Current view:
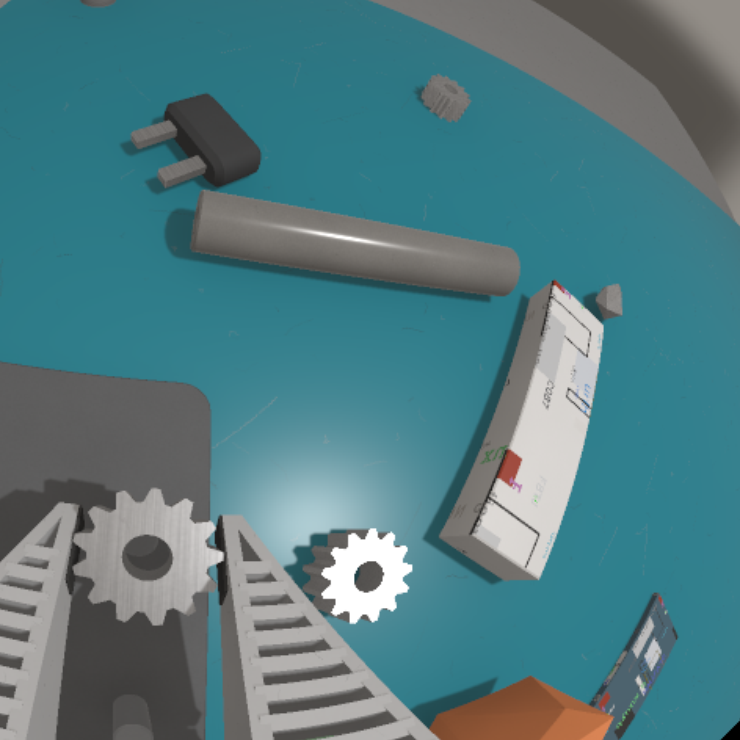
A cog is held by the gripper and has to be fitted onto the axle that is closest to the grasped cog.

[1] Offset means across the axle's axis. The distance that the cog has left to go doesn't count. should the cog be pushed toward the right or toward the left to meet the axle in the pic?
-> toward the left

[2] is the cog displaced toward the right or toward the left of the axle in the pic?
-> toward the right

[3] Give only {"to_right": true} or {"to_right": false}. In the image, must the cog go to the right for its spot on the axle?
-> {"to_right": false}

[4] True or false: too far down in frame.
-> True

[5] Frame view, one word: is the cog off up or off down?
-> down

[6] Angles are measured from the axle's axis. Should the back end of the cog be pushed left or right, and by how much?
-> Right, 4°

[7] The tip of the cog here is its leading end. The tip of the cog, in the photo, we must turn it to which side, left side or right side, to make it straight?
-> left
